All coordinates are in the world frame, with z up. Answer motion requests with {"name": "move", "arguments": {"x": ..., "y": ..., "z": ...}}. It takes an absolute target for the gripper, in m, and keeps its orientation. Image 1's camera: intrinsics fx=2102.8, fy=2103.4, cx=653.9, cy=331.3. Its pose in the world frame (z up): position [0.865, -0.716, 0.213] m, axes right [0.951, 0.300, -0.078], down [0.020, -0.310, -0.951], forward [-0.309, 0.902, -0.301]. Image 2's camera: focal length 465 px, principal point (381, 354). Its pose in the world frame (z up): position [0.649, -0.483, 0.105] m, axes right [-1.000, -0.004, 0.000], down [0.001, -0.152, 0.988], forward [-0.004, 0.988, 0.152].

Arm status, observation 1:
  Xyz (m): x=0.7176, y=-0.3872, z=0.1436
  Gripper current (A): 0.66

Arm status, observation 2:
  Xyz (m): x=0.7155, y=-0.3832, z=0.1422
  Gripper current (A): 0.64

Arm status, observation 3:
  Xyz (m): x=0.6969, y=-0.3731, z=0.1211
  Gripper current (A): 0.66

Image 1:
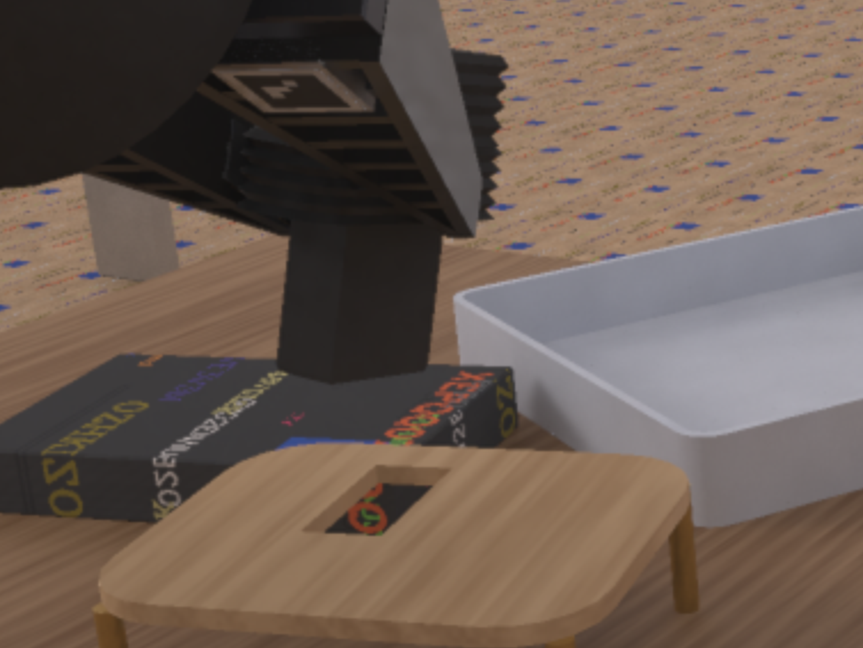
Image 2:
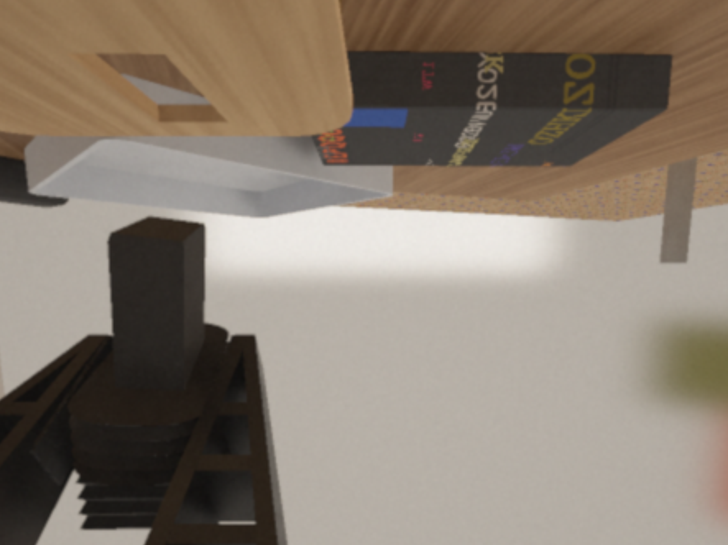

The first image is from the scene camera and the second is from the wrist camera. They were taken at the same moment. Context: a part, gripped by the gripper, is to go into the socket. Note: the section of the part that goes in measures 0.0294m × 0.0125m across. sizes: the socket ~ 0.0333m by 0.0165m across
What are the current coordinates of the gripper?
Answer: x=0.6969, y=-0.3731, z=0.1211
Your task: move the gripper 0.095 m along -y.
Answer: {"name": "move", "arguments": {"x": 0.6969, "y": -0.4681, "z": 0.1211}}
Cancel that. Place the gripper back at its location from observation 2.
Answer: {"name": "move", "arguments": {"x": 0.7155, "y": -0.3832, "z": 0.1422}}
